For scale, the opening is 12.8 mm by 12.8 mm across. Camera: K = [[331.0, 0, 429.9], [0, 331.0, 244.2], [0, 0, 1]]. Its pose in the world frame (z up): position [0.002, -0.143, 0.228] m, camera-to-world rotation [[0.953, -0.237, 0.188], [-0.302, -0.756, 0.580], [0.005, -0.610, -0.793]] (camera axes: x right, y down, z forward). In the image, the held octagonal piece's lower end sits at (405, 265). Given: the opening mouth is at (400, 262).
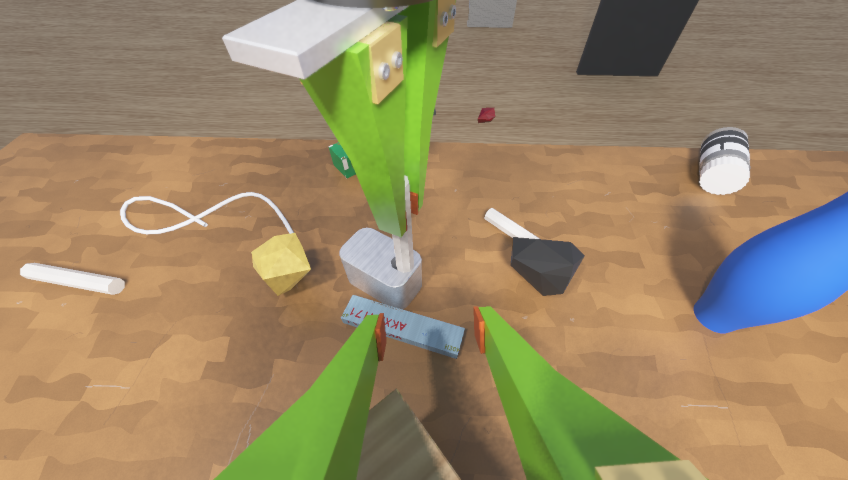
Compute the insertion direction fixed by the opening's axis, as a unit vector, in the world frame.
[0.00, 0.00, -1.00]
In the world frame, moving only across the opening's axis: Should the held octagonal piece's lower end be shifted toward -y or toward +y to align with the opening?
+y
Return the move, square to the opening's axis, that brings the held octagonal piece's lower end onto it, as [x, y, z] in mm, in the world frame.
[-2.7, 3.5, 0.0]
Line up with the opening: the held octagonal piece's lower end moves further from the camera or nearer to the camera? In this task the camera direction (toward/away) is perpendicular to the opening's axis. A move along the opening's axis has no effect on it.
further
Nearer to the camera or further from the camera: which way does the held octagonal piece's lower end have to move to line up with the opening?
further
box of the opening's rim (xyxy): [390, 254, 409, 270]
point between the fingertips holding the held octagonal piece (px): (401, 218)
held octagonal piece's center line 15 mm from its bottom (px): (403, 252)
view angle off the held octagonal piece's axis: 34°
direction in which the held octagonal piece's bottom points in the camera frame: [0.00, 0.61, 0.79]
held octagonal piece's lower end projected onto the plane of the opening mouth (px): (405, 265)
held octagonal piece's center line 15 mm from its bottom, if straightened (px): (403, 252)
